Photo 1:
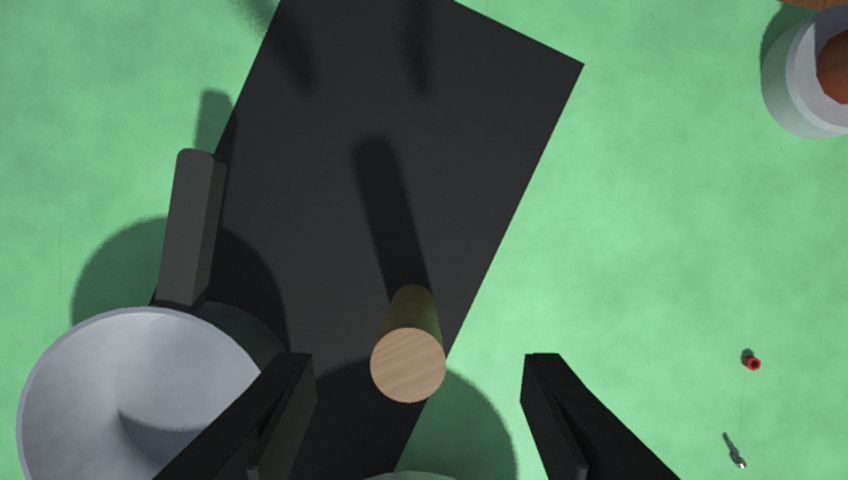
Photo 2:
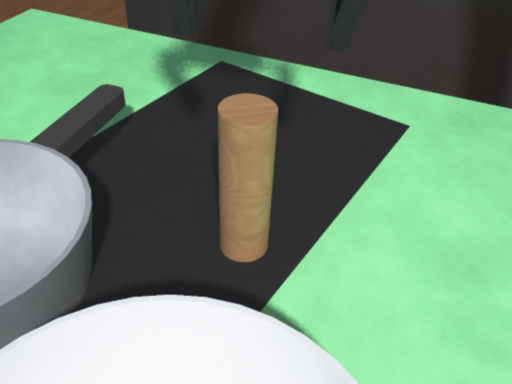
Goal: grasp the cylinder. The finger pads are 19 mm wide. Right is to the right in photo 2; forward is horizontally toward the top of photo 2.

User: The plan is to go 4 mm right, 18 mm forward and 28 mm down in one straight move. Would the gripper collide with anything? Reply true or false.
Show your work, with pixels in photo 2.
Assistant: Path of the gripper's tip: (263, 31) to (267, 65)
Height above the table: 149 mm to 121 mm
Nothing is in the way.
Answer: false
